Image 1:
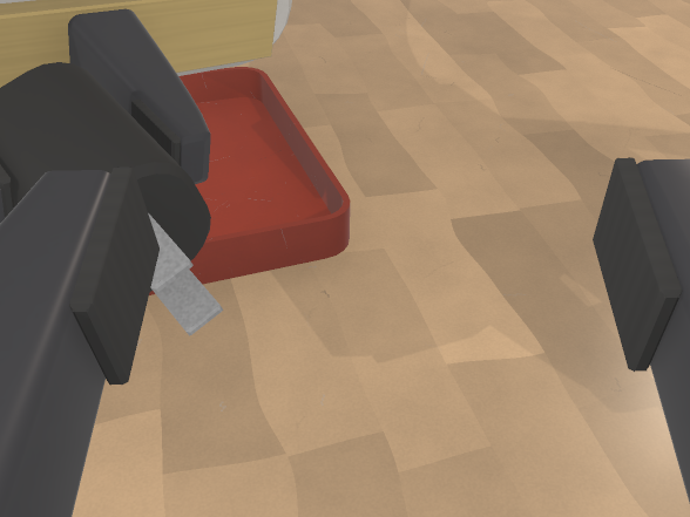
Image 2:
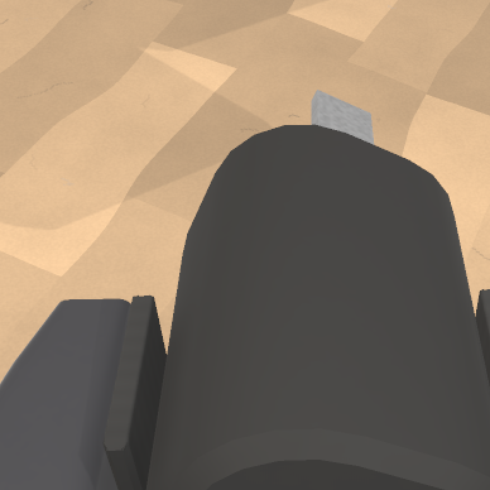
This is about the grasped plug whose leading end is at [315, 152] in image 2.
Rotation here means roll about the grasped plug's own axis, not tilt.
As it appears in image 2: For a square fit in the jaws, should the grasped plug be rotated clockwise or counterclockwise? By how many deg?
26° counterclockwise
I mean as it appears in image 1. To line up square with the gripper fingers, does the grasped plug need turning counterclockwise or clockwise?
Clockwise
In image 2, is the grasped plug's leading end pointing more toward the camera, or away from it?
Away
